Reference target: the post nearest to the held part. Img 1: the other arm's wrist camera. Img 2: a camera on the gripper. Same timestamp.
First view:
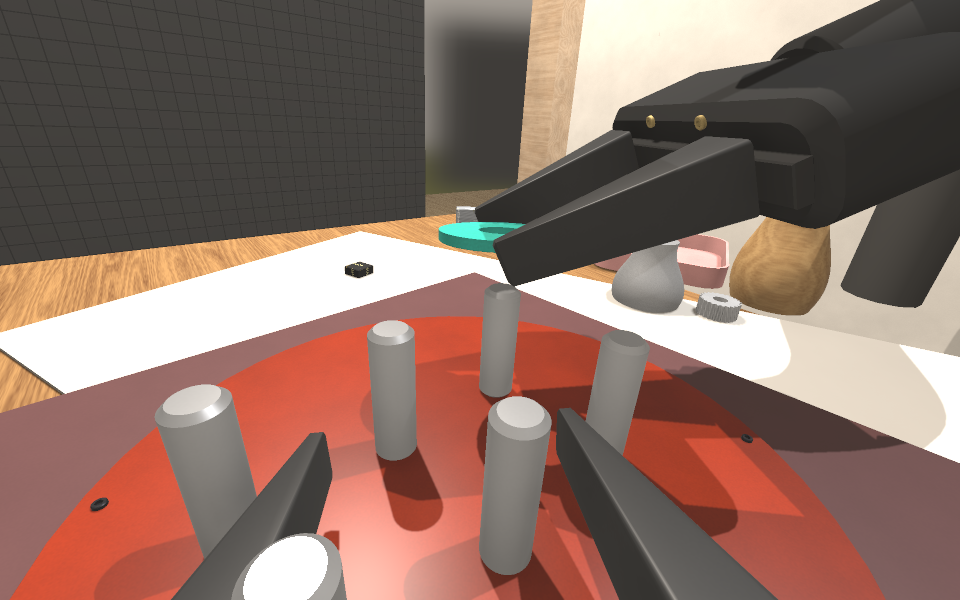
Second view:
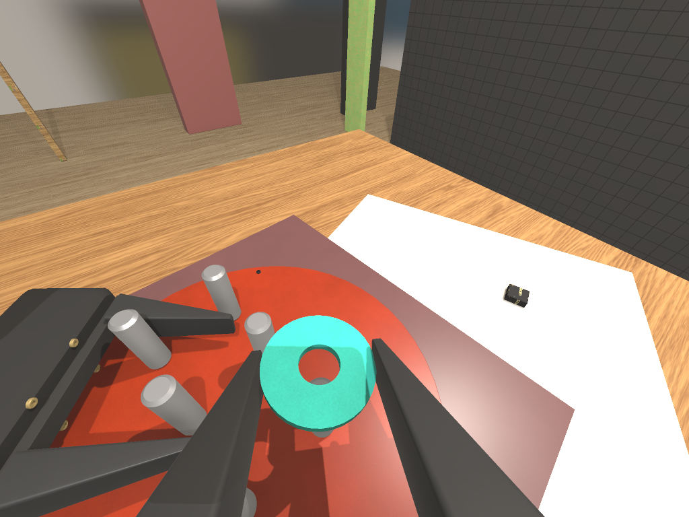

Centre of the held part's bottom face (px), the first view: [500, 240]
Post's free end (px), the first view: [503, 288]
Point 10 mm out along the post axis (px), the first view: [504, 266]
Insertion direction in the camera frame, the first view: [-0.05, 0.91, 0.41]
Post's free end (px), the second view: [320, 391]
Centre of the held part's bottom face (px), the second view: [318, 368]
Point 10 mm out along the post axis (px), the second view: [319, 383]
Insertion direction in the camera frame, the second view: [-0.03, 0.71, 0.70]
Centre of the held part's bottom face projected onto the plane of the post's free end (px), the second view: [320, 386]
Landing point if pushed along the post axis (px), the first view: [497, 288]
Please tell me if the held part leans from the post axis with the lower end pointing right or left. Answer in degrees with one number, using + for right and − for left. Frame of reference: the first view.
+1
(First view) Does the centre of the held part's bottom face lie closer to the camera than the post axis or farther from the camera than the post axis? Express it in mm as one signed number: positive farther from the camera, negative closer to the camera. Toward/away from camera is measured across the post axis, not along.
0
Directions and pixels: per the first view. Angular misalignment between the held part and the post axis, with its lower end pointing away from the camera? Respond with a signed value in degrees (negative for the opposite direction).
-6
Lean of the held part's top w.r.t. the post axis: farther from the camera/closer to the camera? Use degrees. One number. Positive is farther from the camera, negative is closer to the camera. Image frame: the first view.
+6
